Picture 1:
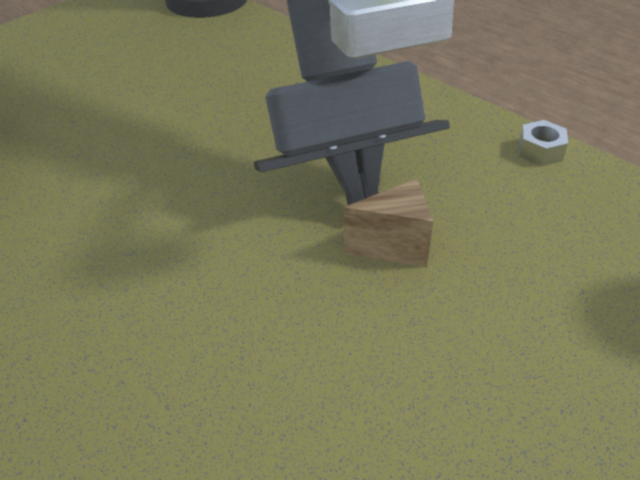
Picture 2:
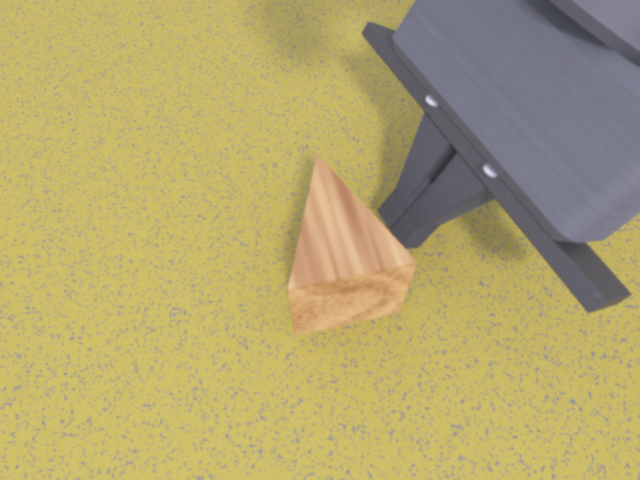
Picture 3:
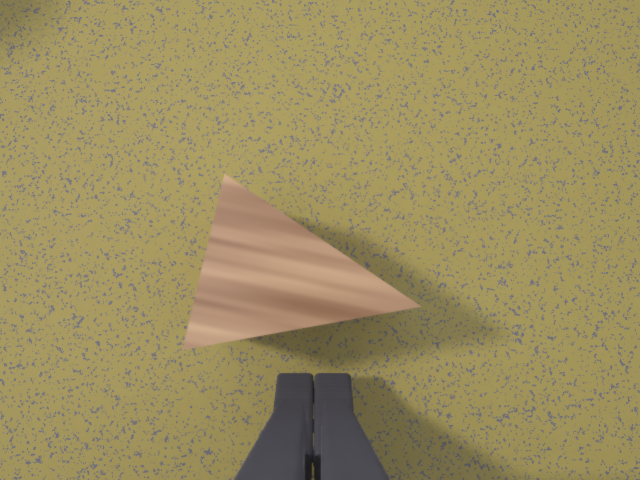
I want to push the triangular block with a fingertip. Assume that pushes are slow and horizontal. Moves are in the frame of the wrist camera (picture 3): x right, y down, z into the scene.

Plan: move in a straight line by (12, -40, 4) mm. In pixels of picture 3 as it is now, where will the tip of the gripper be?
(354, 246)

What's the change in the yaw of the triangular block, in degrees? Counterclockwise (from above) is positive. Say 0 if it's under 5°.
46
